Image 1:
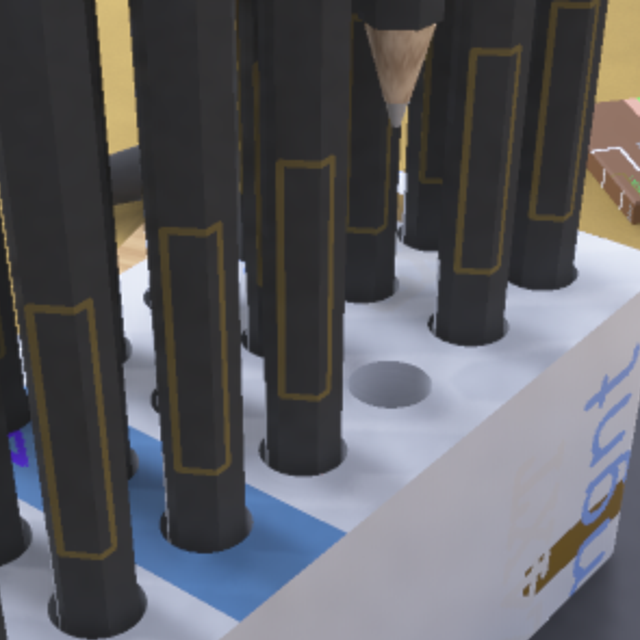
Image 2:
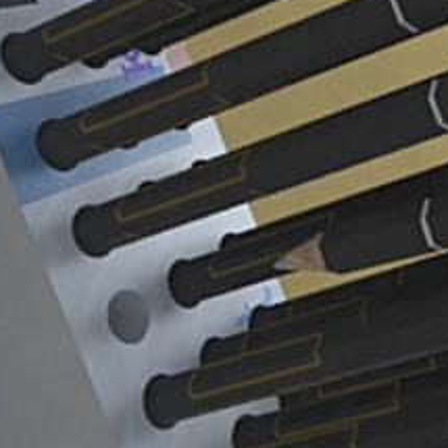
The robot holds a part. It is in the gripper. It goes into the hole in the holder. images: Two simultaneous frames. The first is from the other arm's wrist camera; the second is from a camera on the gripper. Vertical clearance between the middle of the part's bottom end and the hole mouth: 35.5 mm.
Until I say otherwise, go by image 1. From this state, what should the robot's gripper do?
Tilt the part's back end 4° towards the camera, pivoting on its leading end. Shift the part 0.7 mm right and 0.5 mm away from the camera. Then guide it straight in.
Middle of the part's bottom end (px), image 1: (395, 125)
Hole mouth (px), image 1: (389, 384)
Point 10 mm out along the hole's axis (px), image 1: (393, 317)
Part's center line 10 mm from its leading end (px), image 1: (399, 36)
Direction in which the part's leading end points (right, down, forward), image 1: [0.03, 0.82, 0.58]
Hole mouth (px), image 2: (128, 316)
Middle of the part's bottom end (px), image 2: (275, 265)
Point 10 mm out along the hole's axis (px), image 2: (168, 304)
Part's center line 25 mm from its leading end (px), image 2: (396, 234)
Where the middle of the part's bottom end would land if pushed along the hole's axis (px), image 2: (128, 312)
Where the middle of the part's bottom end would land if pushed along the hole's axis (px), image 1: (384, 386)
